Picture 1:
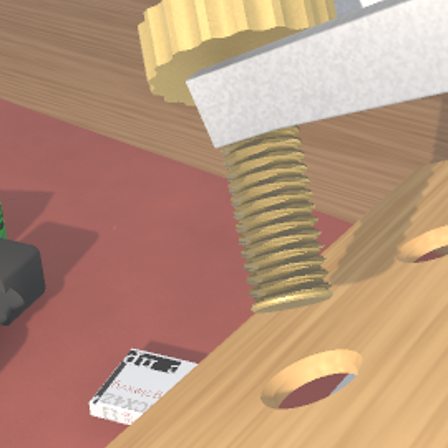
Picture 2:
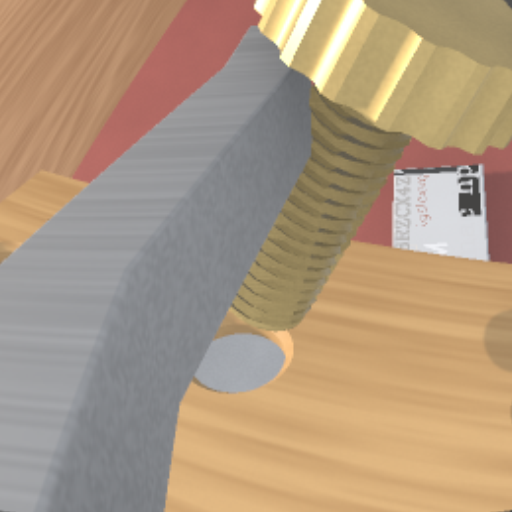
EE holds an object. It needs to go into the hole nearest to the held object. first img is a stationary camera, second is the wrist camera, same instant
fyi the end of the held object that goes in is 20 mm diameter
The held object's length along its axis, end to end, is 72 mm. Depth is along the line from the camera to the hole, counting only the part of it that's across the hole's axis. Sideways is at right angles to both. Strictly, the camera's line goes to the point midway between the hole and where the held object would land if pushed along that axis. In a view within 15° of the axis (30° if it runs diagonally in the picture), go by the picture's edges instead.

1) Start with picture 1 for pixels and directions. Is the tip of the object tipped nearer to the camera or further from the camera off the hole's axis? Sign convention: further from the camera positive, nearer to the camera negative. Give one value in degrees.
-25
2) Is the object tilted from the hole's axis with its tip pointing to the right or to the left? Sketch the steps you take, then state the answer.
Tip at [292, 304]
50 mm back along its center line: [252, 102]
If it were straight, that would be at [207, 105]
The difference has a component of 45.4 px to the right
At about 4.37 px/mm, that's 45.4 / 4.37 = 10.4 mm
Its tail end leans asin(10.4 / 50) = 12° that way, so its tip points to the left
Answer: Left
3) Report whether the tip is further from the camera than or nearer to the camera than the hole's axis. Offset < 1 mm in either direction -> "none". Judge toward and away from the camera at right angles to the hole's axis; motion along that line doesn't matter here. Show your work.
Picture 1: tip at [292, 304], hole at [311, 378]
Picture 2: tip at [260, 296], hole at [235, 350]
Let g be the gap along the axis, d the offset away from picture 1's camera, and s the offset to the right in picture 1
s ≈ 2.7 mm
In picture 1 it looks 17.3 mm out along the axis: 0.91 g + 0.4 d = 17.3
In picture 2 it looks 7.4 mm across the axis (right is positive): 0.99 d + 0.14 s = 7.4
Solving: g = 15.9 mm, d = 7.1 mm
Answer: Further
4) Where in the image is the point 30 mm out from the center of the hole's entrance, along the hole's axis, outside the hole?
[262, 263]
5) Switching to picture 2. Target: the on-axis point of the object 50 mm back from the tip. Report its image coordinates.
[366, 101]
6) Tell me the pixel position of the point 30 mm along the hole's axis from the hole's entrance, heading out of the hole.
[212, 242]
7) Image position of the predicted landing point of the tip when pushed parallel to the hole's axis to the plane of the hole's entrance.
[270, 349]
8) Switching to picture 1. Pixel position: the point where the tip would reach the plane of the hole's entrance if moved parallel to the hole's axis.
[317, 362]
